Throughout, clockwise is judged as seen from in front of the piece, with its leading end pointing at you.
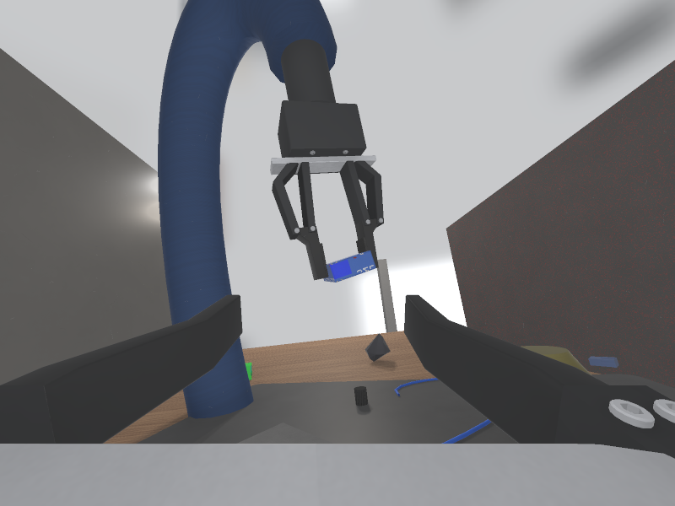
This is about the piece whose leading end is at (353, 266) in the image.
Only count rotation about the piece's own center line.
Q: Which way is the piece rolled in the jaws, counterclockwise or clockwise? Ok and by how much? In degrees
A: Counterclockwise, 8°
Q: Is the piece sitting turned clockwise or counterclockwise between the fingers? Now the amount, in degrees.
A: Counterclockwise, 8°
